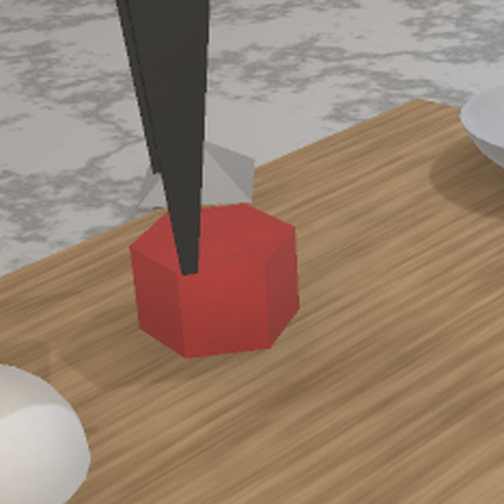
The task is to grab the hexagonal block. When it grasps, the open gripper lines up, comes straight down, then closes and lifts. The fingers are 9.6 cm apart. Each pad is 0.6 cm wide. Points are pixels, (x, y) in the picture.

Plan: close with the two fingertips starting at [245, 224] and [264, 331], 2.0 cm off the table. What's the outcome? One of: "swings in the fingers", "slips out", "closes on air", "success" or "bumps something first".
success
